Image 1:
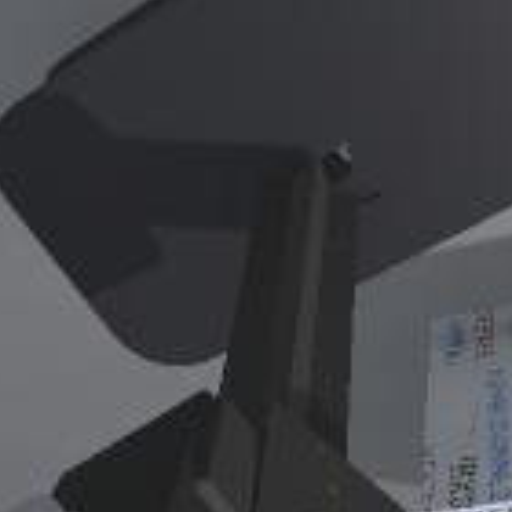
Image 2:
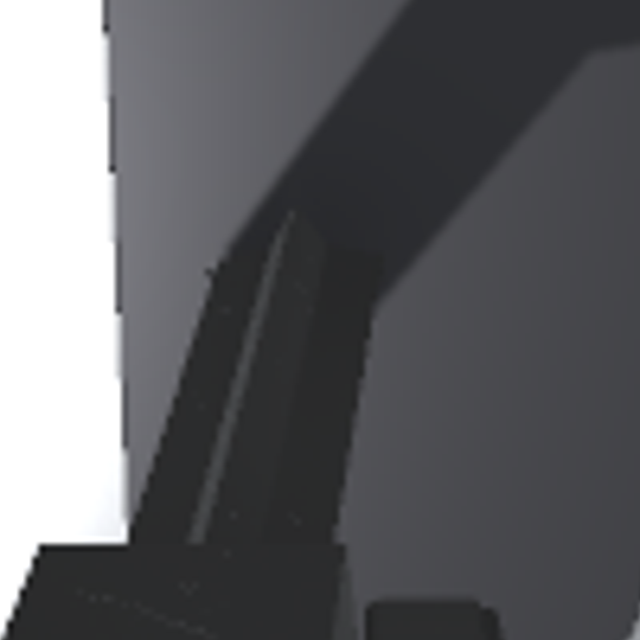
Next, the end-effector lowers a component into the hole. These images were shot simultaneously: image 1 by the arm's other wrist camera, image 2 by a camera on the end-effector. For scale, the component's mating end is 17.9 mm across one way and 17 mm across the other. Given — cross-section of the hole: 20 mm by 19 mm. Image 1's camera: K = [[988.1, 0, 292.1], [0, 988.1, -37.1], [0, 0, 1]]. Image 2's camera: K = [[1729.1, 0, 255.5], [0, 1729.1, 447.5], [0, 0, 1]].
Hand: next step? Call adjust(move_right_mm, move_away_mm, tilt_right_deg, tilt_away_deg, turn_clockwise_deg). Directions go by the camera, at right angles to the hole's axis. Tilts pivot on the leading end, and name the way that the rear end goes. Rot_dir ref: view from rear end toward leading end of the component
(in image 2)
adjust(-1.2, 3.2, 8, 0, 7)
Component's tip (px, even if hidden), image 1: (307, 196)
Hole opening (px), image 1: (326, 189)
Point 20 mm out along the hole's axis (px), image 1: (309, 250)
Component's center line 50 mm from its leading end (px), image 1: (279, 421)
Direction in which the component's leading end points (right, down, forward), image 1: [0.09, -0.40, 0.91]
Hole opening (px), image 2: (293, 297)
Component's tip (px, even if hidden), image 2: (304, 276)
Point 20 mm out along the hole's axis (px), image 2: (297, 399)
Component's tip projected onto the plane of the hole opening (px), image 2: (304, 271)
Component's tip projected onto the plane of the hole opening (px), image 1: (309, 193)

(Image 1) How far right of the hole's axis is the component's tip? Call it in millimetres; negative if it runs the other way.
-2.9
